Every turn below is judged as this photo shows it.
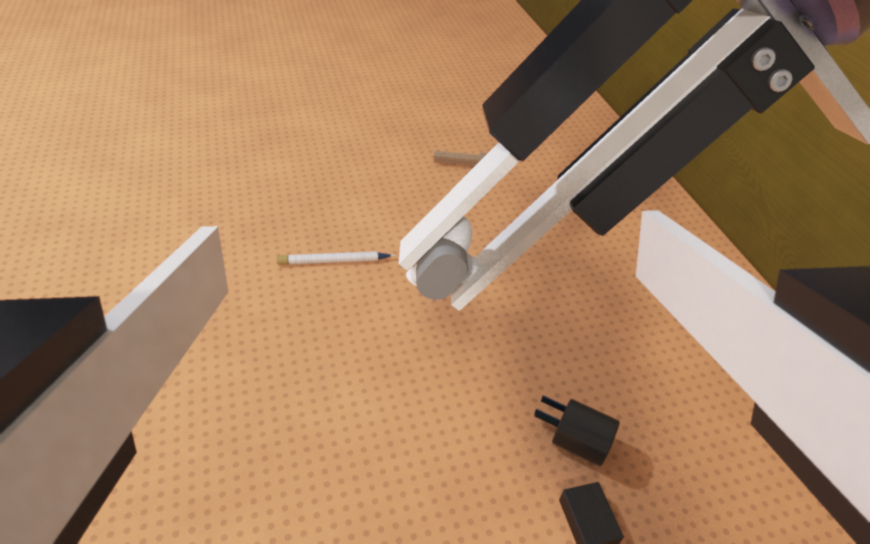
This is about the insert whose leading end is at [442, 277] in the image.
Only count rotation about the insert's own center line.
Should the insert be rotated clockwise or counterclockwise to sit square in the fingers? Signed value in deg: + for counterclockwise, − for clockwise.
-5
